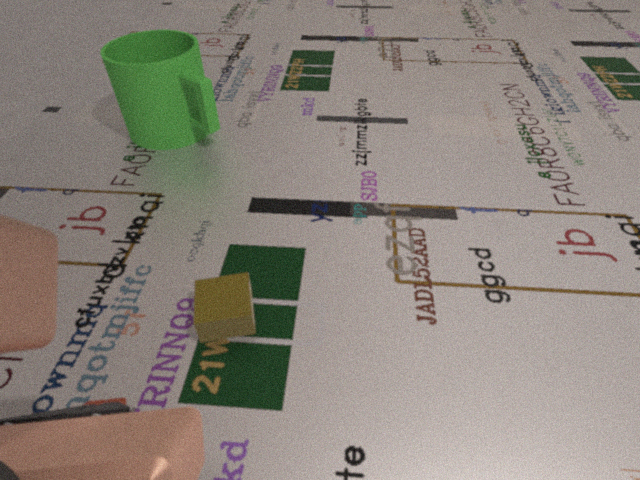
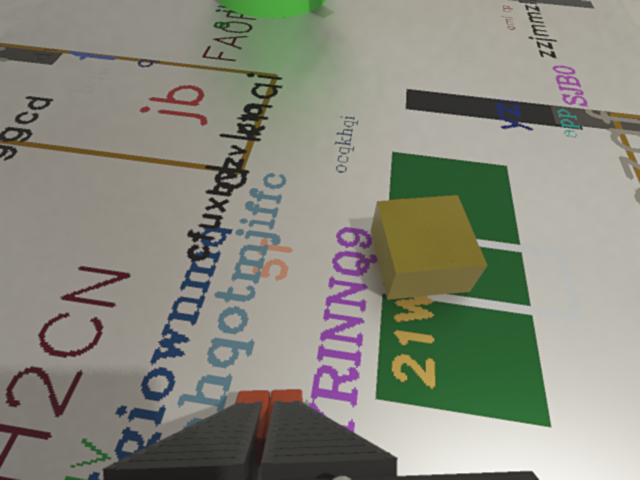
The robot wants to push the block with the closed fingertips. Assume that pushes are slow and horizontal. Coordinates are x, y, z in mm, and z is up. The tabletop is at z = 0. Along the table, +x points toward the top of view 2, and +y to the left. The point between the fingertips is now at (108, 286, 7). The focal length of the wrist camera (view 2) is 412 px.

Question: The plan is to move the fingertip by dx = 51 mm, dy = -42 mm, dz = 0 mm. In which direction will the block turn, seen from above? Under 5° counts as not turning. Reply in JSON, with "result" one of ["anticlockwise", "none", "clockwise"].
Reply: {"result": "none"}
